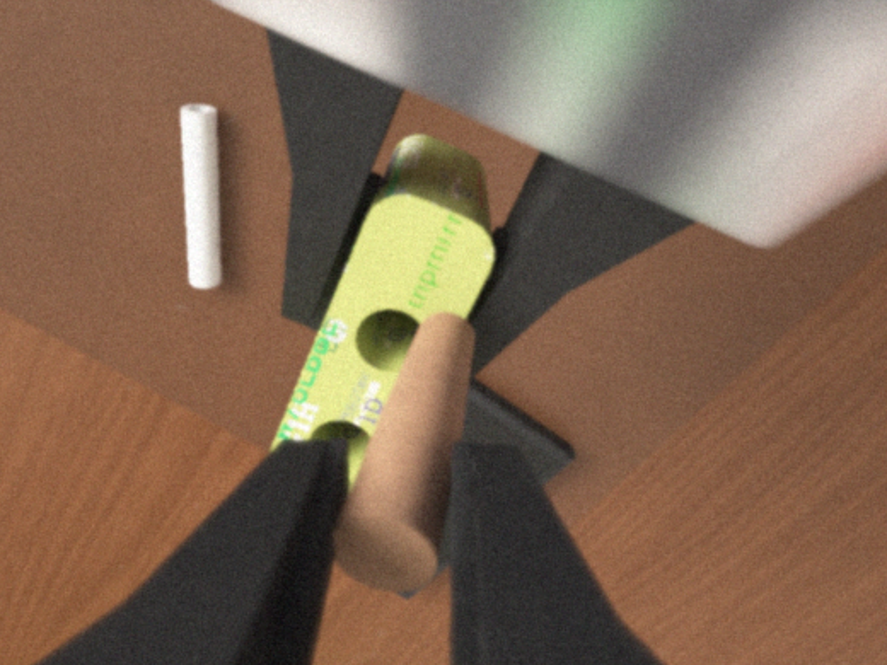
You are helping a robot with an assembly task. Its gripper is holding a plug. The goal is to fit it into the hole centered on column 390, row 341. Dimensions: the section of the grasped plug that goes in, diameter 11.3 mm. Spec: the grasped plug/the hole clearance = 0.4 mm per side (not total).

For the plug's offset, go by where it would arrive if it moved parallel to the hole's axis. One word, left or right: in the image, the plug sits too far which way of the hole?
right
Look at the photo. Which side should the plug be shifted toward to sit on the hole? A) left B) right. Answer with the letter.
A
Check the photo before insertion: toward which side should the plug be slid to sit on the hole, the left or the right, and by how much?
The left, 9.0 mm
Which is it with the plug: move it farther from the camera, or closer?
Move it farther from the camera, 4.4 mm.
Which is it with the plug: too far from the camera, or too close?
Too close to the camera, 4.4 mm.
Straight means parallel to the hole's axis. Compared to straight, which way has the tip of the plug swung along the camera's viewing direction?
Toward the camera
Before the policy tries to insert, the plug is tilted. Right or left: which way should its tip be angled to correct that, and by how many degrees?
Left, 7 degrees
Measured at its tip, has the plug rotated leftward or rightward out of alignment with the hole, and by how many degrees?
Rightward, 7°
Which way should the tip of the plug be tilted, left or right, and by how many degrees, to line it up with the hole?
Left, 7 degrees
